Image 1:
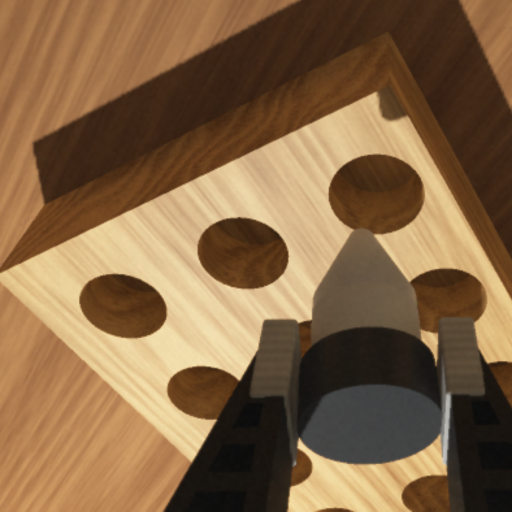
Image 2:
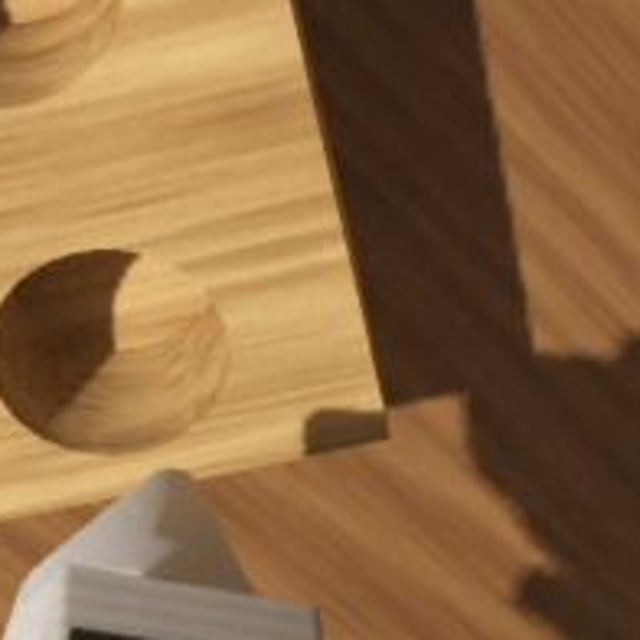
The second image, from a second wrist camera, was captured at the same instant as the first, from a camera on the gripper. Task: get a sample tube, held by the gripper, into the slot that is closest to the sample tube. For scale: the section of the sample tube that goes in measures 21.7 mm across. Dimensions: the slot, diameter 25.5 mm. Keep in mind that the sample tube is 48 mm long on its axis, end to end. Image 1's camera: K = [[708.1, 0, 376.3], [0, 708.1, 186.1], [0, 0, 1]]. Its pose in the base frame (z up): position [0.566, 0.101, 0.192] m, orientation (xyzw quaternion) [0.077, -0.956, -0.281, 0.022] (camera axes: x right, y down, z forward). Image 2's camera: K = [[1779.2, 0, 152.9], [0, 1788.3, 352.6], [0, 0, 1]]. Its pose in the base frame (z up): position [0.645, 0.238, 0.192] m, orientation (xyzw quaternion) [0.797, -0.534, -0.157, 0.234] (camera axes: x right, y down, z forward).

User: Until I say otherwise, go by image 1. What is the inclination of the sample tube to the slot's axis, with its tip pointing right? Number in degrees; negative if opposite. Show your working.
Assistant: Tip at (361, 236)
30 mm back along its center line: (366, 343)
If it were straight, that would be at (358, 329)
The difference has a component of 8.2 px right
At about 5.12 px/mm, that's 8.2 / 5.12 = 1.6 mm
Its back end leans asin(1.6 / 30) = 3° that way, so its tip points left
Answer: -3

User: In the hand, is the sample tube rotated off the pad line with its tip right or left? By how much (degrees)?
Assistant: 3 degrees left

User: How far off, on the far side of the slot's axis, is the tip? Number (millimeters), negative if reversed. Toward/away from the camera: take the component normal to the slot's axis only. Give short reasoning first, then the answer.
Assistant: Image 1: tip at (361, 236), slot at (376, 195)
Image 2: tip at (172, 491), slot at (108, 356)
Let g be the gap along the axis, d the offset away from image 1's camera, and s the offset to the right in image 1
s ≈ -3.6 mm
In image 1 it looks 9.4 mm out along the axis: 0.55 g + 0.83 d + 0.01 s = 9.4
In image 2 it looks 12.1 mm out along the axis: 0.54 g - 0.17 d + 0.82 s = 12.1
Solving: g = 26.0 mm, d = -5.9 mm
Answer: -5.9

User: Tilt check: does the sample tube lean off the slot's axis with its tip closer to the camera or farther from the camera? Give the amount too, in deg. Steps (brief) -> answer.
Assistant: If it were straight, the sample tube would be seen about 37° from end-on
It's seen about 44° from end-on
Its back end leans 44 - 37 = 7° farther from the camera, so its tip points closer to the camera
Answer: 7 degrees closer

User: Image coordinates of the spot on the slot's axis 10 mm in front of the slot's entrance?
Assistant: (376, 217)

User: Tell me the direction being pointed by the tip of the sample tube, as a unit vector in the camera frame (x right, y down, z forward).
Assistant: [-0.05, -0.65, 0.76]

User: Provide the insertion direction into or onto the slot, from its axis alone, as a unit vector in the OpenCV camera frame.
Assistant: [0.00, -0.54, 0.84]

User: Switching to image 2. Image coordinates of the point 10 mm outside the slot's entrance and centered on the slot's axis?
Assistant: (105, 410)

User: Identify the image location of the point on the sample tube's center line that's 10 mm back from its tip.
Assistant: (157, 562)

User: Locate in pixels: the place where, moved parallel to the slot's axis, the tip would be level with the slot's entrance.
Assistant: (170, 339)

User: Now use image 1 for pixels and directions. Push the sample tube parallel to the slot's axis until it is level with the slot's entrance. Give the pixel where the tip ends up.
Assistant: (363, 177)

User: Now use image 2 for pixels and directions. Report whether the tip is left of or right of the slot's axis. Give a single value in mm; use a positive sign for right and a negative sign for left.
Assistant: +6.5

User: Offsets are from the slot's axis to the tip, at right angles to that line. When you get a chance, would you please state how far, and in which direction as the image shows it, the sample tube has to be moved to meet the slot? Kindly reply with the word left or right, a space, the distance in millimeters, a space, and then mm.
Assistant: left 6.5 mm
